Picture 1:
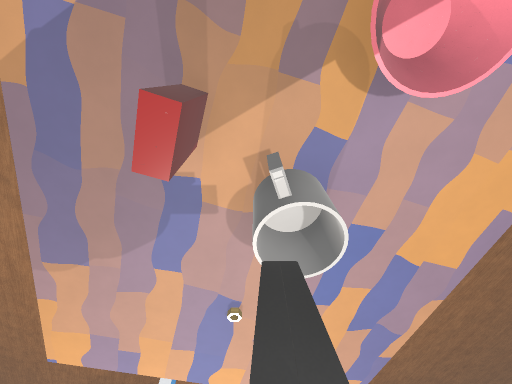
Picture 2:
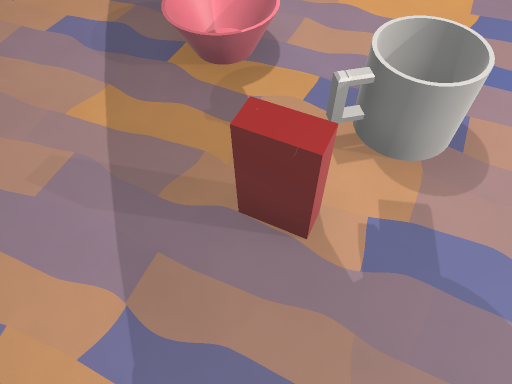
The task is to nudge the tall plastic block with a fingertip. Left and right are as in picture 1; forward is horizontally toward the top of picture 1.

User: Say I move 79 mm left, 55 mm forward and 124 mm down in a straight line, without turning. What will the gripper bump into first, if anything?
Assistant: The tall plastic block
